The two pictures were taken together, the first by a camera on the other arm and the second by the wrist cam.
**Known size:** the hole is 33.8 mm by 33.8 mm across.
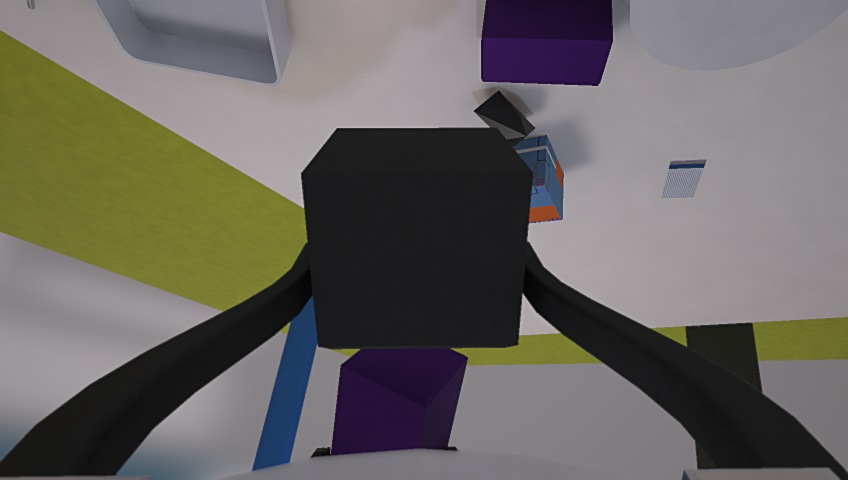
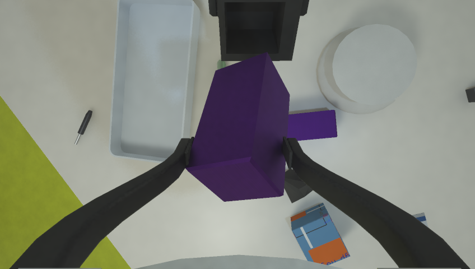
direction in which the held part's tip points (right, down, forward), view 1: [0.15, -0.91, -0.39]
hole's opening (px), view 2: (253, 29)
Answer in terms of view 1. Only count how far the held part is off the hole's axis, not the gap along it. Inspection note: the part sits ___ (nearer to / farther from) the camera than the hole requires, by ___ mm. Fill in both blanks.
Farther from, 13.8 mm
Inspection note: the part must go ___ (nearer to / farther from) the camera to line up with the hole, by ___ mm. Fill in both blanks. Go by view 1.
Nearer to, 13.8 mm
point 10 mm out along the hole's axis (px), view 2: (254, 39)
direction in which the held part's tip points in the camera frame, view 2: [0.16, -0.78, 0.60]
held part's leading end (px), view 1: (407, 358)
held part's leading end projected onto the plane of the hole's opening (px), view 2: (251, 49)
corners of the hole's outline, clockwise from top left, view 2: (224, 2), (285, 1), (278, 53), (226, 53)
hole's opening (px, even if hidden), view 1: (407, 300)
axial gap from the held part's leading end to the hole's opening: 30.0 mm
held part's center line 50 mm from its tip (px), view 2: (240, 153)
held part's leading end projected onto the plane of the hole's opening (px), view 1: (406, 278)
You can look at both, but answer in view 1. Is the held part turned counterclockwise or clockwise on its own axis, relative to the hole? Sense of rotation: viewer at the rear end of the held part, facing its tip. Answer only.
counterclockwise
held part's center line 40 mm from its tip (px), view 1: (392, 447)
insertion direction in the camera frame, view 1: [0.00, -0.92, -0.39]
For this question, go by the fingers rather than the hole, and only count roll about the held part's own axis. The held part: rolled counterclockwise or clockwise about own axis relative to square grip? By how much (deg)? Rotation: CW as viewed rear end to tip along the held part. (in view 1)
counterclockwise, 29°
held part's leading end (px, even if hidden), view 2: (253, 81)
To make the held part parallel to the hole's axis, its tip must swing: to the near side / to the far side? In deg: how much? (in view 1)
far side, 1°
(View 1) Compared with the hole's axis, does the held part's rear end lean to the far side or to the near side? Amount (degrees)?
far side, 1°
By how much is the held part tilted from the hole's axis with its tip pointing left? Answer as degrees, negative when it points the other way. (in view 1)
-9
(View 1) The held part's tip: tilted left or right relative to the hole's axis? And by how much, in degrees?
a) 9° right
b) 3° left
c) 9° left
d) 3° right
a
